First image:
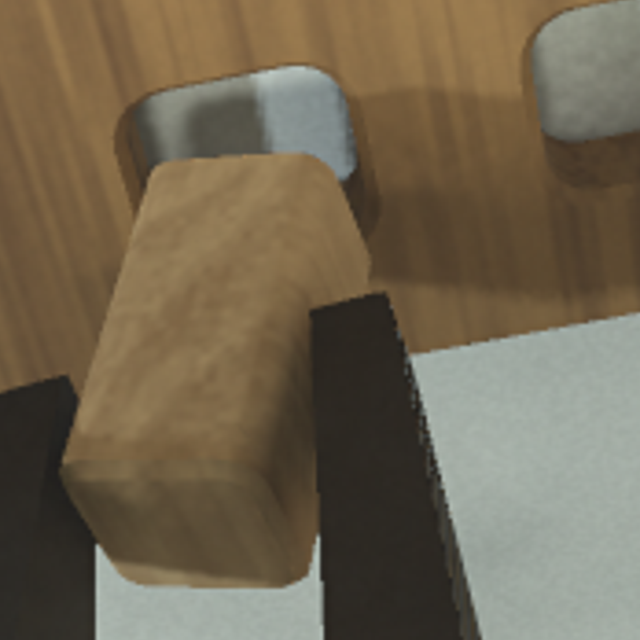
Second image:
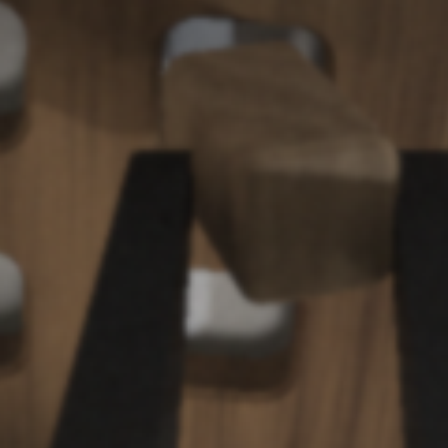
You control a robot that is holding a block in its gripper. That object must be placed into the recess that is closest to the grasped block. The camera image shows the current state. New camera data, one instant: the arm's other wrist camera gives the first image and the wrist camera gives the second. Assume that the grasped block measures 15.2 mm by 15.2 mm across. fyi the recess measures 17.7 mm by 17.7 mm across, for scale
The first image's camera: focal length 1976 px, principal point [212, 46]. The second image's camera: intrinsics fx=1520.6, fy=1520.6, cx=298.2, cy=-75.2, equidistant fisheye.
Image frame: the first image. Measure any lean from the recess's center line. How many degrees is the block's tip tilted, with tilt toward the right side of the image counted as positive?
15°
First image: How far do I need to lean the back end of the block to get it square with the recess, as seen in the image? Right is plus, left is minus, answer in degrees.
15°
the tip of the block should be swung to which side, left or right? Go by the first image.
left
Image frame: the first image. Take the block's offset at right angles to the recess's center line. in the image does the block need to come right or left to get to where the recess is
left
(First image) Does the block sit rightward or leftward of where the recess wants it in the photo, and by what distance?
Rightward, 0.8 mm
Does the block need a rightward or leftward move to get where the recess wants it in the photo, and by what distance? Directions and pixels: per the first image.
Leftward, 0.8 mm
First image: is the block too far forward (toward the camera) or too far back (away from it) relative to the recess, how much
too far back, 0.7 mm
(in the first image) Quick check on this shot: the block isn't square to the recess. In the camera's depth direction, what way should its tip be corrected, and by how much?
Away from the camera, 12°
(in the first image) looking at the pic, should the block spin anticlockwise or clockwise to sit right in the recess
clockwise
